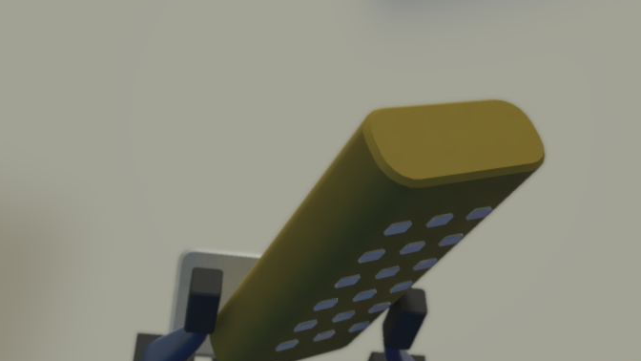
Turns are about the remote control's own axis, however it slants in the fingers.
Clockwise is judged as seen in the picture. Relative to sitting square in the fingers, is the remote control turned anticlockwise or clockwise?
anticlockwise

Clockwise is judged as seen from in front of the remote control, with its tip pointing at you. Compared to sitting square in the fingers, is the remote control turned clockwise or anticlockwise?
anticlockwise

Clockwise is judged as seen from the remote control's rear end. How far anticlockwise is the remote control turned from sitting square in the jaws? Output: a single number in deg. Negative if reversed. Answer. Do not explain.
-24
